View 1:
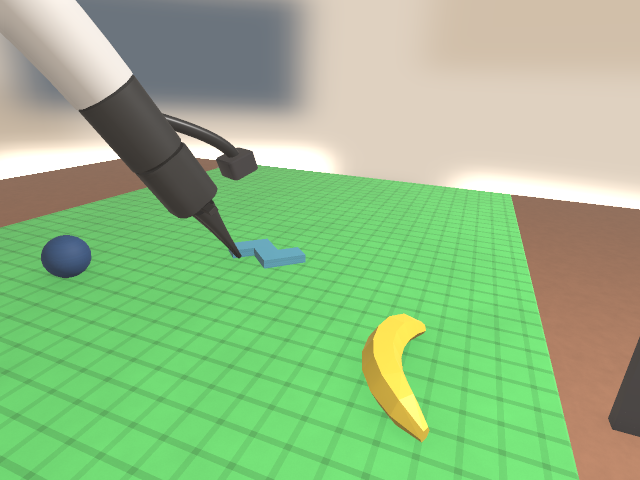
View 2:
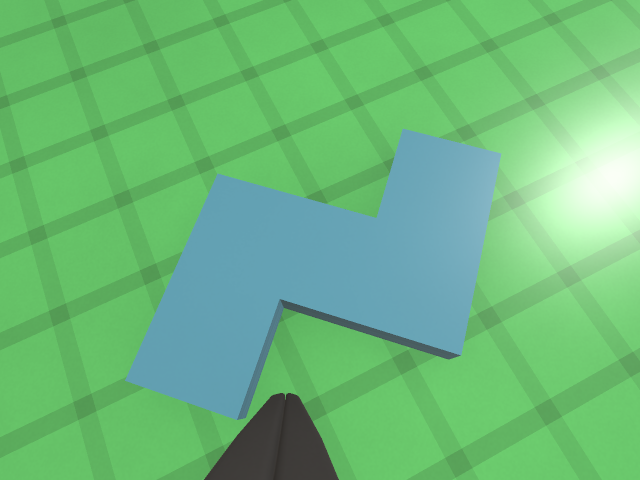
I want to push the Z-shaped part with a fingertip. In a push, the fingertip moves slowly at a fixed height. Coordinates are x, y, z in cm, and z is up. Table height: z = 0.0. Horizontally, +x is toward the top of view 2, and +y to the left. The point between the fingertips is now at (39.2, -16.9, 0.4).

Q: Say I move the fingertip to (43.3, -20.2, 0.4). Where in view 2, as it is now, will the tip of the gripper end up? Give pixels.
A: (412, 241)

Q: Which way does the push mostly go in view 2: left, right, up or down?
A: up

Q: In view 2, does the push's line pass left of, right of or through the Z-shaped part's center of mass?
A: Right of it

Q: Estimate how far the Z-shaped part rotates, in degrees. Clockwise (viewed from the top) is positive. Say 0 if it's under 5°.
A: -29
